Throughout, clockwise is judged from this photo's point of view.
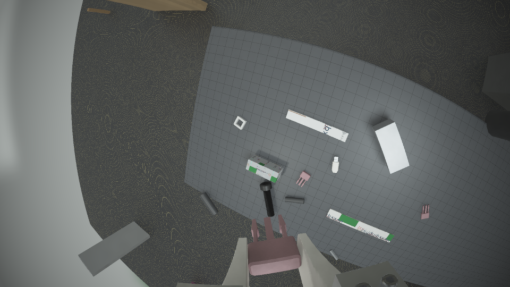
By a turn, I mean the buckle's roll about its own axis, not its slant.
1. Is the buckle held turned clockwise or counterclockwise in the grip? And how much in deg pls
7° counterclockwise
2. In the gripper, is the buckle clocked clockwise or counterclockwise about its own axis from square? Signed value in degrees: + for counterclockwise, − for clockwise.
+7
